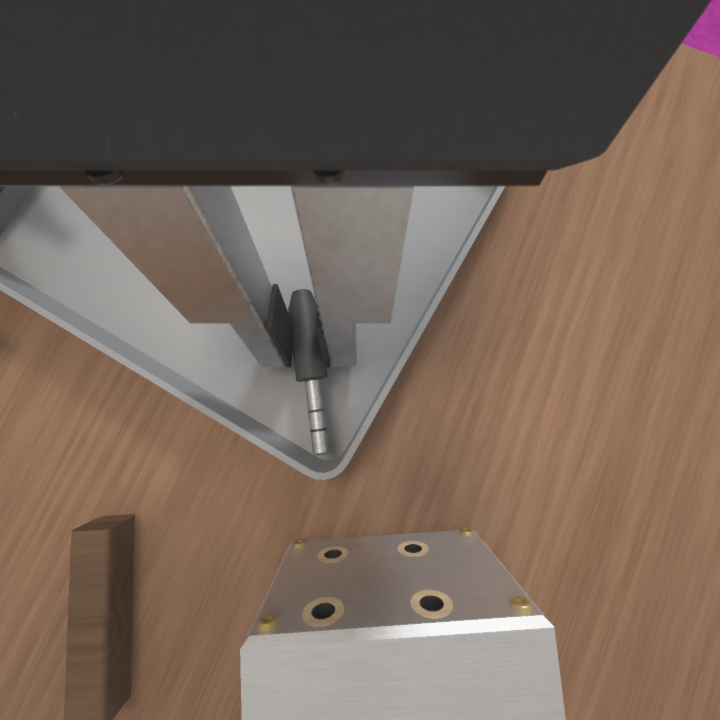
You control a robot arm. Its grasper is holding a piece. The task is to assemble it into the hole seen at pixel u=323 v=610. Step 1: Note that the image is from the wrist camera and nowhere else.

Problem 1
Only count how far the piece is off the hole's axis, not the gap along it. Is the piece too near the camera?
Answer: No

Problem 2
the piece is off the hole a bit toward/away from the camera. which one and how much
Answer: away, 27.9 mm

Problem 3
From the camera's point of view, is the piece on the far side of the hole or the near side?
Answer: The far side

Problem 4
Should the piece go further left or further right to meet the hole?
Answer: left

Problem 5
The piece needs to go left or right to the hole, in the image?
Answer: Left

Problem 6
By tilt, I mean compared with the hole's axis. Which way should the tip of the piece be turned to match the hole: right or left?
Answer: Left

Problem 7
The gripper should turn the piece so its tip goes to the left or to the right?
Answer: So the tip goes to the left.

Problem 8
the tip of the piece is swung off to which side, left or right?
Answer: right

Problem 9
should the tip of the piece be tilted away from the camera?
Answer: yes

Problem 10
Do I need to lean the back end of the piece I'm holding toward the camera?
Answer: Yes.
